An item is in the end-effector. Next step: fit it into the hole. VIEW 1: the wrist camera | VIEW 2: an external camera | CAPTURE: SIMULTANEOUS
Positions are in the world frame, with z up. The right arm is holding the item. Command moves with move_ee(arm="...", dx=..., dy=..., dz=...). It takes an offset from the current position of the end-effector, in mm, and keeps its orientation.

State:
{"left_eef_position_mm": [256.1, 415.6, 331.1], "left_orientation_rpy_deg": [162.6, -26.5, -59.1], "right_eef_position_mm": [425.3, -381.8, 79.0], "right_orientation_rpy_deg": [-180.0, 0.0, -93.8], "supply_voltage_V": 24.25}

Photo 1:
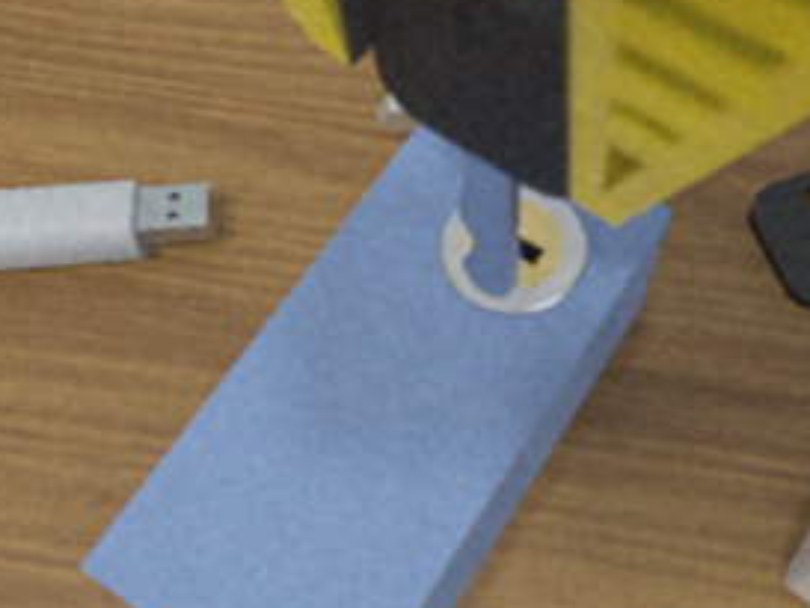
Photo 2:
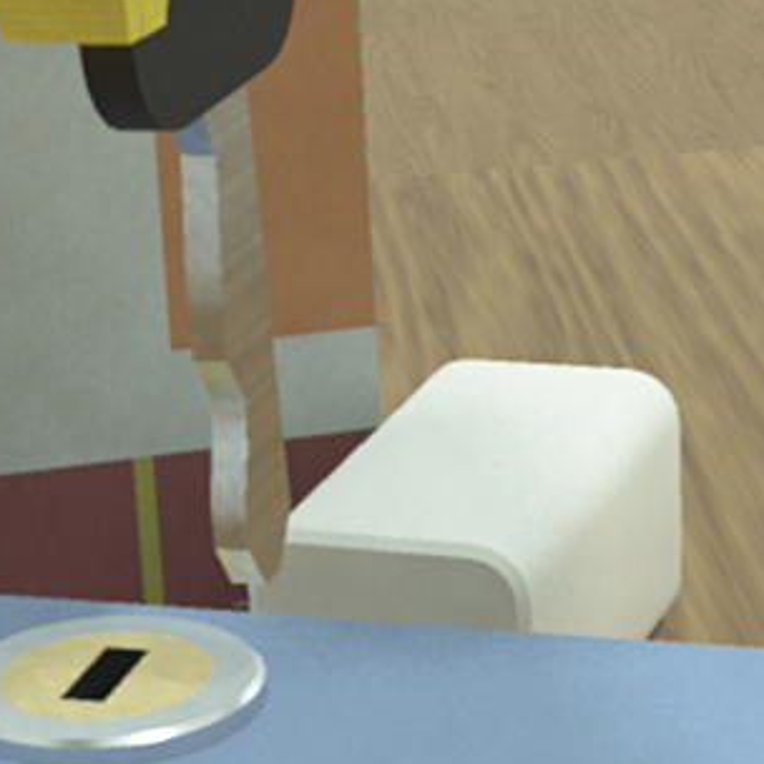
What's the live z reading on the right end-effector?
79.0 mm
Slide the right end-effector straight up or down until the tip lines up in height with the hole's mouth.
move_ee(arm="right", dx=0.0, dy=0.0, dz=-6.4)
